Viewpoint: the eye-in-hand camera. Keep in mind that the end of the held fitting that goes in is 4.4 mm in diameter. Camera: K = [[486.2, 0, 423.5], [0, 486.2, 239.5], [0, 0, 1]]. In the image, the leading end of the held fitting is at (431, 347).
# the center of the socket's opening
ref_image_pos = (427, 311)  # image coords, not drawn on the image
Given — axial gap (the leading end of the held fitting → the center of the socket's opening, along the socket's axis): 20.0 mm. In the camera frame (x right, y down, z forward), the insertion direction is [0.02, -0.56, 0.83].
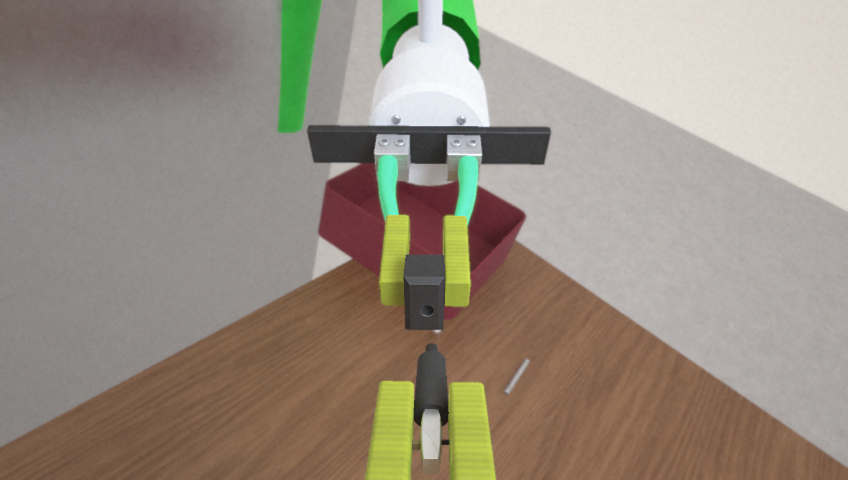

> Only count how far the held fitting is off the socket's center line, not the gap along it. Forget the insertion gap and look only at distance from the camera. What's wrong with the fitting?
Too close to the camera.
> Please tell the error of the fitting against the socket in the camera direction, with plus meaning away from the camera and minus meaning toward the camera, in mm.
-1.4 mm
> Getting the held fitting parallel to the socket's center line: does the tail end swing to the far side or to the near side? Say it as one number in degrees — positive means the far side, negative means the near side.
3.6
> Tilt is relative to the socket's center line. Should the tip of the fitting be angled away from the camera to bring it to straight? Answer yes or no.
no
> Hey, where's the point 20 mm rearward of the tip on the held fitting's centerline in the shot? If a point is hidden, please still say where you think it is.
(431, 393)
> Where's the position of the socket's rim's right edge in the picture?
(433, 311)
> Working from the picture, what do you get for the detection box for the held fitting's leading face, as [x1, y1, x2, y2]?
[425, 342, 438, 352]
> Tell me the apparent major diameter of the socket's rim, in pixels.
13
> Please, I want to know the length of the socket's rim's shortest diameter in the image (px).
10
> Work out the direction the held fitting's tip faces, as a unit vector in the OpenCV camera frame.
[0.02, -0.50, 0.86]
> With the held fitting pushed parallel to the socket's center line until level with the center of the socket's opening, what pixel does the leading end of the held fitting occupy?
(432, 308)
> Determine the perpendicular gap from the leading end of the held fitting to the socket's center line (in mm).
2.4
